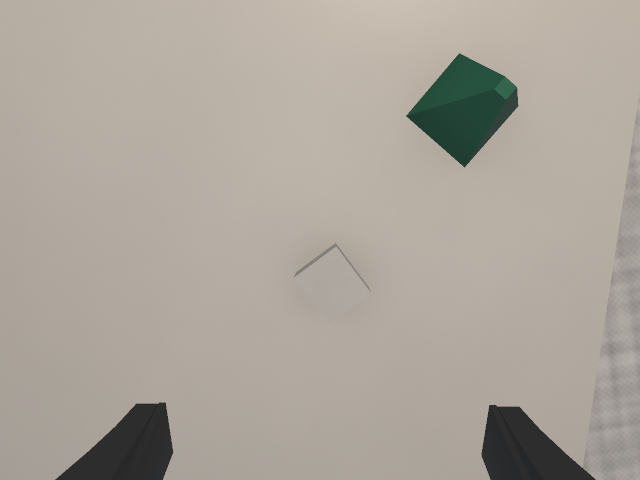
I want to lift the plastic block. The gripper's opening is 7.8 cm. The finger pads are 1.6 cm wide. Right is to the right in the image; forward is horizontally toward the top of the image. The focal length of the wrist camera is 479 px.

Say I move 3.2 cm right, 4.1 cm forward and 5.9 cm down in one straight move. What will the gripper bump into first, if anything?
Nothing

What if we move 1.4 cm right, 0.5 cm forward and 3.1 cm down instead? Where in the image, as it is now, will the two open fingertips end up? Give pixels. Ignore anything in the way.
(245, 360) and (497, 362)

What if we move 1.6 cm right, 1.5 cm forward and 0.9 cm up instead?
(224, 383) and (571, 386)

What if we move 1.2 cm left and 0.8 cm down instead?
(135, 411) and (429, 413)

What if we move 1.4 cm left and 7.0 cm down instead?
(193, 336) and (391, 337)

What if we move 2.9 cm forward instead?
(165, 314) and (489, 316)
